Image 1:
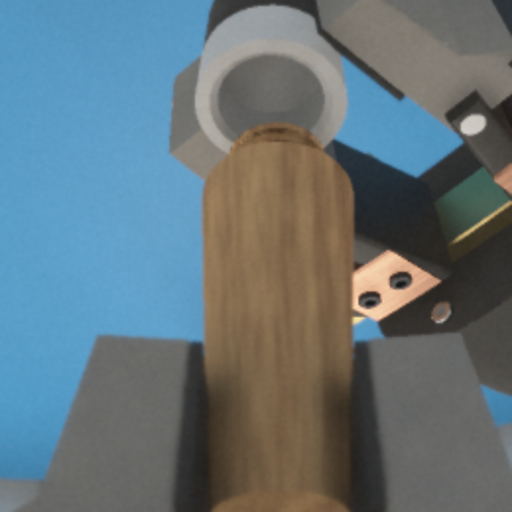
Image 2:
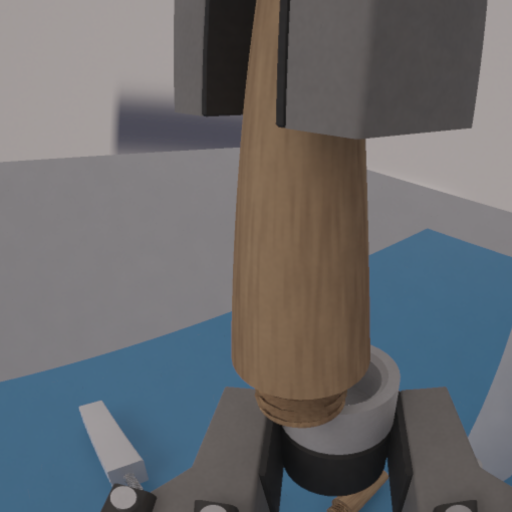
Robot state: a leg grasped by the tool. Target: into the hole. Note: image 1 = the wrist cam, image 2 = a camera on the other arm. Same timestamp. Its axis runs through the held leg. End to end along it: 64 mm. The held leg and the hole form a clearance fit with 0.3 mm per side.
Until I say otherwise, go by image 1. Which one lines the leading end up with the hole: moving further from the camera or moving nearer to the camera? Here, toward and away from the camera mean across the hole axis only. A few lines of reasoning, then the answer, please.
Image 1: leading end at (277, 159), hole at (271, 105)
Image 2: leading end at (301, 398), hole at (339, 372)
Let g be the gap along the axis, d the offset away from image 1's camera, and s the offset to the right in image 1
s ≈ 1.0 mm
In image 1 it looks 8.9 mm out along the axis: 0.54 g + 0.84 d - 0.01 s = 8.9
In image 2 it looks -5.3 mm out along the axis: 0.77 g - 0.47 d - 0.43 s = -5.3
Solving: g = 0.1 mm, d = 10.5 mm
Answer: nearer
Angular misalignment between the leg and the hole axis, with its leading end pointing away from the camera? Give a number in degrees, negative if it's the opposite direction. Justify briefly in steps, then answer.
Leading end at (277, 159)
50 mm back along its center line: (279, 416)
If it were straight, that would be at (279, 416)
The difference has a component of 0.0 px further from the camera
At about 4.83 px/mm, that's 0.0 / 4.83 = 0.0 mm
Its tail end leans asin(0.0 / 50) = 0° that way
Answer: 0
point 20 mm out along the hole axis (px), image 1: (270, 185)
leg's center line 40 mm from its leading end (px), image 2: (302, 176)
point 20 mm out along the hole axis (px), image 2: (343, 282)
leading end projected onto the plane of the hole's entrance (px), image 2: (301, 399)
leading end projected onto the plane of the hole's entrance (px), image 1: (277, 159)
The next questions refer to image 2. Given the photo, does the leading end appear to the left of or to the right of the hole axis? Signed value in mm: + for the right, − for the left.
-6.8
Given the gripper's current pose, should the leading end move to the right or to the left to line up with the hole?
right
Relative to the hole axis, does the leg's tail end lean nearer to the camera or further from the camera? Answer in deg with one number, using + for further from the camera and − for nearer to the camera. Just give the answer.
0
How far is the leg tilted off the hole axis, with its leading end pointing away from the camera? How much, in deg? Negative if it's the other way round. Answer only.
0
